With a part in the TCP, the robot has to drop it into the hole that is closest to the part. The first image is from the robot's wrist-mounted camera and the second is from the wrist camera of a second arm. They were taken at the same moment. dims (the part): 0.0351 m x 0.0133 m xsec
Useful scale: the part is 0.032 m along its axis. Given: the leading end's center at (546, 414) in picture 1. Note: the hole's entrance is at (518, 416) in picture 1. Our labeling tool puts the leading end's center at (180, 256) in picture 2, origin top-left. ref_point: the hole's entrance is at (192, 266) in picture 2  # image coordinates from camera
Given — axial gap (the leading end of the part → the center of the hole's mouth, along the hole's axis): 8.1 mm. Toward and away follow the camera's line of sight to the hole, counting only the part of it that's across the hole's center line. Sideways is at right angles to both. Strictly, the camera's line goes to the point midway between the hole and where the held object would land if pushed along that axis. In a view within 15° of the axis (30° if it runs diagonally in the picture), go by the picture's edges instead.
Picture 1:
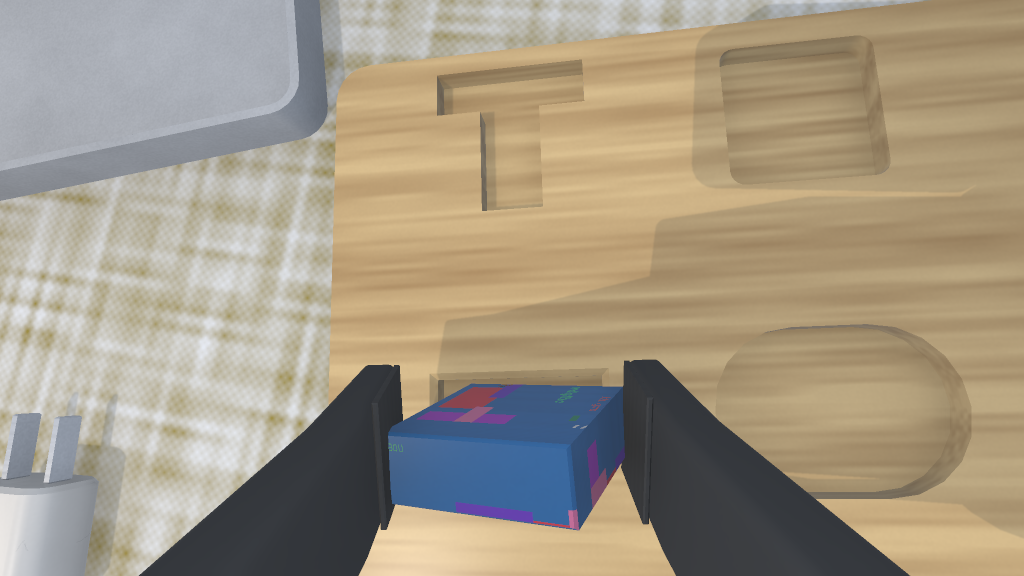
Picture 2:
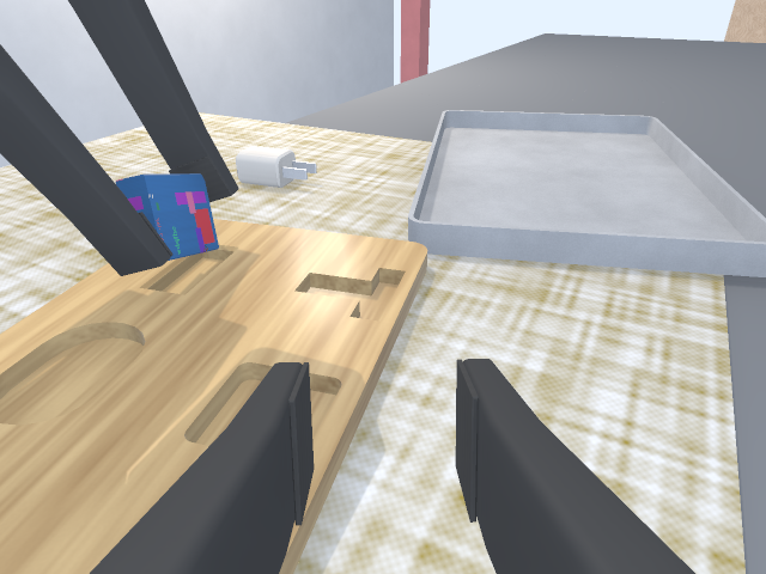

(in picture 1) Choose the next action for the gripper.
Swing the part's rear end 17 deg to the right and 15 deg toward the top of the picture, pivoting on its leading end. Move the part 7.2 mm to the left. Then guide it straight in.
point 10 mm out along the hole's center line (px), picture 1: (511, 419)
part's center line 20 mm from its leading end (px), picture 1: (505, 449)
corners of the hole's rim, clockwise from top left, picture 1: (436, 380), (601, 375), (606, 454), (436, 455)
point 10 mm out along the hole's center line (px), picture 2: (188, 244)
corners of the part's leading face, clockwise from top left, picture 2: (137, 265), (194, 252), (217, 249), (164, 261)
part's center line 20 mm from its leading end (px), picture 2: (169, 207)
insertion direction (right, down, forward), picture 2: [0.01, 0.86, 0.51]
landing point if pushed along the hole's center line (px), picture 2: (184, 274)
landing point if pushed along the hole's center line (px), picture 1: (549, 412)
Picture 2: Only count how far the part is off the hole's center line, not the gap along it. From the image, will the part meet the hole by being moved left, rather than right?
No
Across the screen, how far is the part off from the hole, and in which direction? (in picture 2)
3.9 mm to the left
